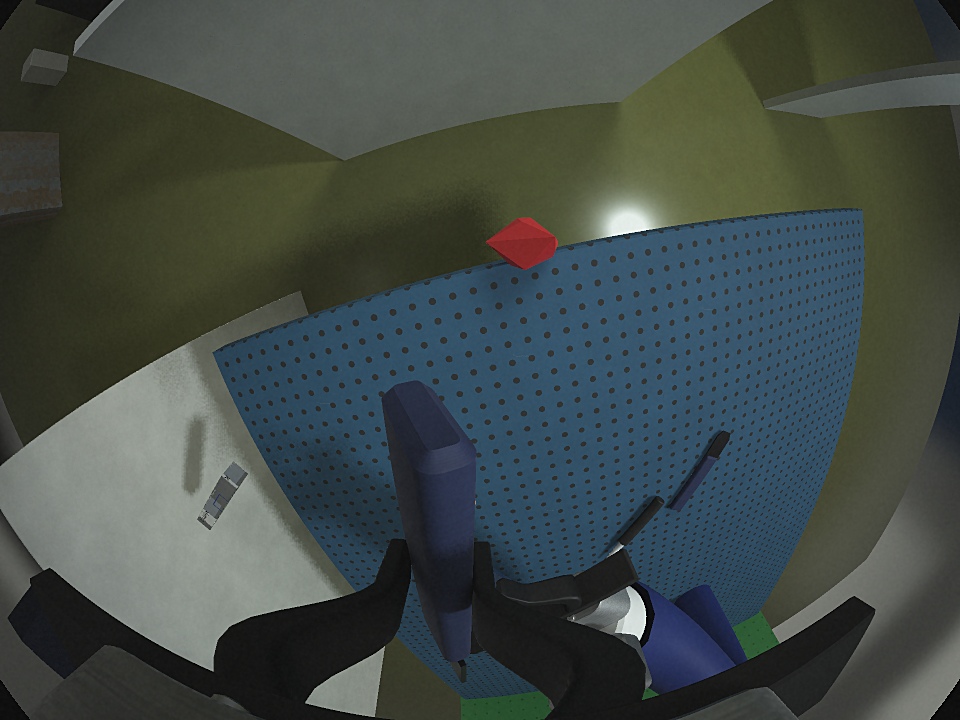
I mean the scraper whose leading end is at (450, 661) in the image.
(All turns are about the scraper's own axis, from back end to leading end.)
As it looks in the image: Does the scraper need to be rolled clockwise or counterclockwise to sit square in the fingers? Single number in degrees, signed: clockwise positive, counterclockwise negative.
25.4
